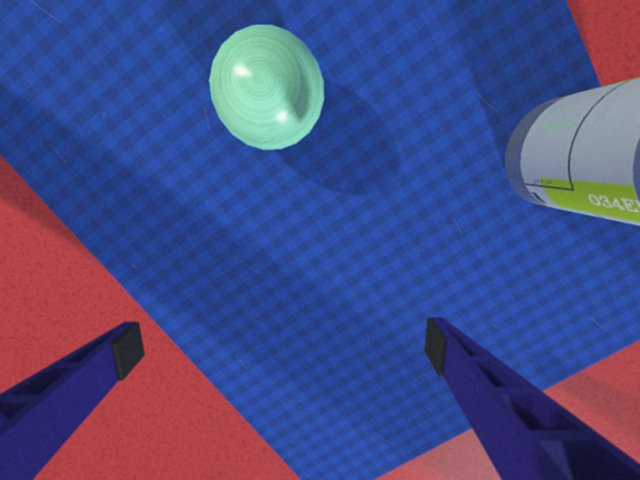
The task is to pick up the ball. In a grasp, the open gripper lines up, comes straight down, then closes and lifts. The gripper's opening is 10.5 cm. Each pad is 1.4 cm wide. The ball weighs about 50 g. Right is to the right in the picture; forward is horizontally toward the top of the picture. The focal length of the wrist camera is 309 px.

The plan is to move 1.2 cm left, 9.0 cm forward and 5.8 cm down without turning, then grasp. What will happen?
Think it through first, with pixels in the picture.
Open fingertips: [156, 102] and [376, 100]
Their height above the table: 3.3 cm
Way in: clear.
The fingers overlap it by 2.2 cm from their tips.
Width at the pads: 5.1 cm
Once gripped, the pads press on it about 10° from head-on.
Weight: about 50 g
Center of mass: [268, 92], 0.5 cm horizontally from the middle of where it's gripped
The pads can hold that.
Answer: It's held firmly, and lifts cleanly.

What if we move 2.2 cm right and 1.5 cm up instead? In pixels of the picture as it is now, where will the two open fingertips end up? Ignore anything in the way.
[186, 364] and [509, 359]

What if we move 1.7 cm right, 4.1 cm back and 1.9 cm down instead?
[214, 392] and [439, 389]

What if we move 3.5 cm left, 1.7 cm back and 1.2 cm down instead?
[80, 358] and [330, 354]

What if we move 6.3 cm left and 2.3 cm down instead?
[27, 309] and [265, 306]
